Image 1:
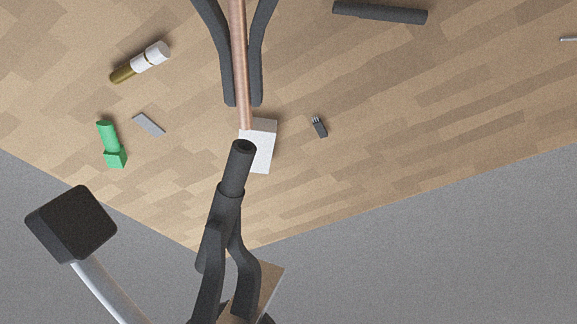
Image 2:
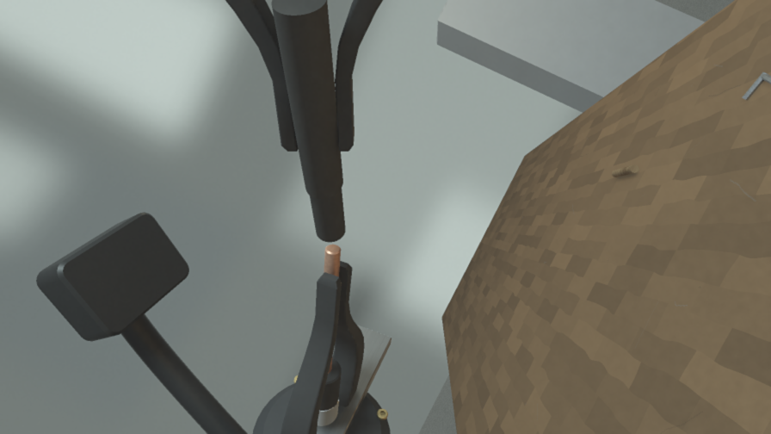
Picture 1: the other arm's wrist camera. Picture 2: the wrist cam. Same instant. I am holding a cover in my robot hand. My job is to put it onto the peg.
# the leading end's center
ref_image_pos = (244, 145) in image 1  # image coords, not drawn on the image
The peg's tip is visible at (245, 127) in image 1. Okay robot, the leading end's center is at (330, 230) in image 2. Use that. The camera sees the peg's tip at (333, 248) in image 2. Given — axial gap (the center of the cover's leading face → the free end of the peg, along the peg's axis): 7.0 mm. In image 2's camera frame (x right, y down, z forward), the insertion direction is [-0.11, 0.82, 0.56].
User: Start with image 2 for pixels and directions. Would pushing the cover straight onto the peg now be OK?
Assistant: Not yet. Swing the cover's tail end 7° right and 17° to the far side, pivoting on its leading end. Move the cover 1.1 mm right. Then push it straight on.
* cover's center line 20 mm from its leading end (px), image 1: (232, 186)
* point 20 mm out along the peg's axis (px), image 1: (249, 172)
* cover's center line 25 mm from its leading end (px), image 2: (323, 174)
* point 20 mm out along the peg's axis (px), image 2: (336, 195)
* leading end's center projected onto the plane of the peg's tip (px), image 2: (329, 248)
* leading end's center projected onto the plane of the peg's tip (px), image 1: (243, 128)

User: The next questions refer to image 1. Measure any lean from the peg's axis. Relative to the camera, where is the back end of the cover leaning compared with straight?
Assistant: Away from the camera

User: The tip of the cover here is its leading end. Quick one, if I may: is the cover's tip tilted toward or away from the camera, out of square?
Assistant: Toward
